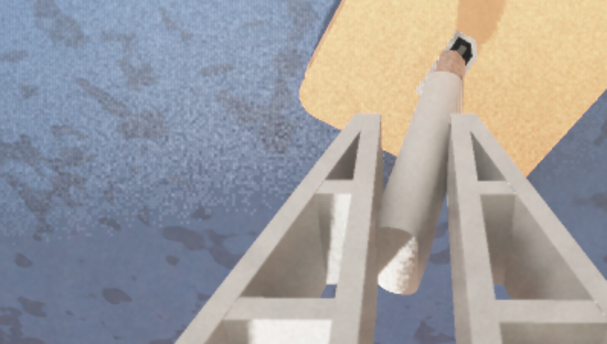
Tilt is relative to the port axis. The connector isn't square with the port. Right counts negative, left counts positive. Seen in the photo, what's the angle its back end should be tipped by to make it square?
-13°
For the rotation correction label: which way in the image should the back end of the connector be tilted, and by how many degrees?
Right, 13°
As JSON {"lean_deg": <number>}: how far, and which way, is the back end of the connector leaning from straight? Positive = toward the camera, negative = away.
{"lean_deg": -5}
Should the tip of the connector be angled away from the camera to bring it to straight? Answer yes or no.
yes
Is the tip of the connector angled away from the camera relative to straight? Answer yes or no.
no
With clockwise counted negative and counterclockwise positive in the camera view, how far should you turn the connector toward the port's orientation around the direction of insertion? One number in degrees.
-30°
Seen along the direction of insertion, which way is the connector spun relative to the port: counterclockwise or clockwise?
It's spun counterclockwise.
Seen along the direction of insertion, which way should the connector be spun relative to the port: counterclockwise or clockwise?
It should be spun clockwise.
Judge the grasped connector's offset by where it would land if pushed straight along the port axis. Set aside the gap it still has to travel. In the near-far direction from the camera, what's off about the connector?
It's too near the camera.
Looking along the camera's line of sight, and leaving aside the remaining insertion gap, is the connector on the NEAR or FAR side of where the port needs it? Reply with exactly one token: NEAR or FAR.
NEAR
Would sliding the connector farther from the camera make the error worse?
No
